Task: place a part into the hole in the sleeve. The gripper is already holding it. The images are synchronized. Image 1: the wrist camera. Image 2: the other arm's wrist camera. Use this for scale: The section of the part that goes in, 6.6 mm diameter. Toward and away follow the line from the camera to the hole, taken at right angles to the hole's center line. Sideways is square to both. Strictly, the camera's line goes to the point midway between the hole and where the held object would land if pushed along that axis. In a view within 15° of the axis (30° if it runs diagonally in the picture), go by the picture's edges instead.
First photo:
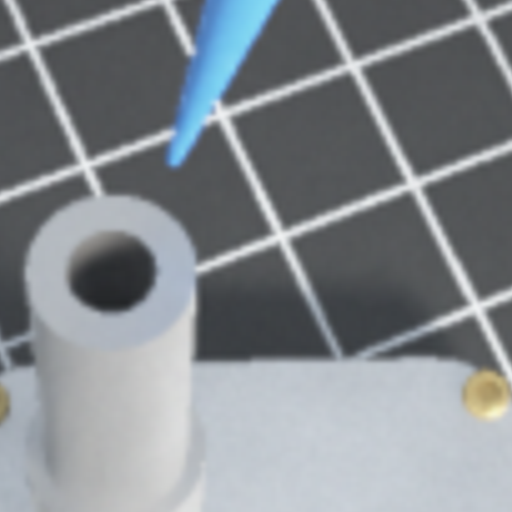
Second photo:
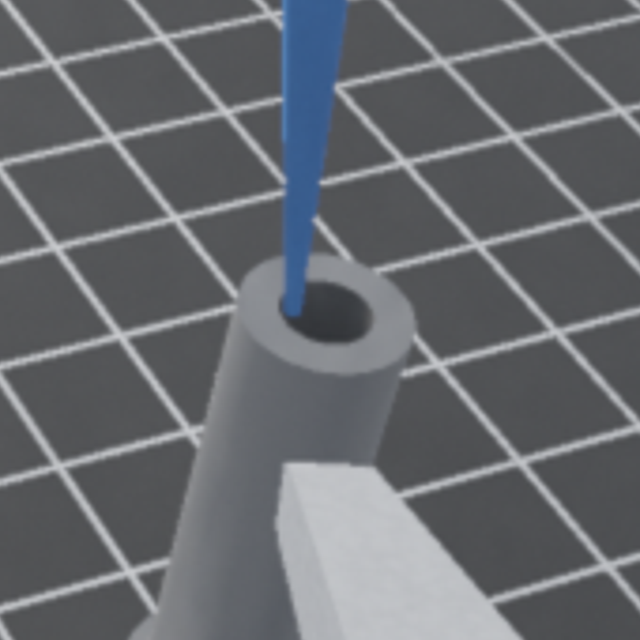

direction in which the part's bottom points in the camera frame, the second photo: [0.10, 0.73, 0.67]
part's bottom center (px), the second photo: (292,310)
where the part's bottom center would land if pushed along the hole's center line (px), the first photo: (172,191)
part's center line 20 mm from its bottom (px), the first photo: (212,63)
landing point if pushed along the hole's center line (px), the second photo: (274,373)
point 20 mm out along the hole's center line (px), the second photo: (380,126)
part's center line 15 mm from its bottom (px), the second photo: (303,160)
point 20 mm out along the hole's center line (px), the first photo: (109,177)
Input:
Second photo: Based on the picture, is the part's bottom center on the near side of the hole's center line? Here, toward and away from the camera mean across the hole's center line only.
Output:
yes
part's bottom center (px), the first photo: (173,157)
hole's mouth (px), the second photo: (326,312)
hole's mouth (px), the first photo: (111,271)
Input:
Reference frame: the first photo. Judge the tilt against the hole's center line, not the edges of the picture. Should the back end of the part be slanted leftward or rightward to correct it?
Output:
It should be slanted leftward.
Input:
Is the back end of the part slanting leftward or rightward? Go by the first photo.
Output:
It slants rightward.
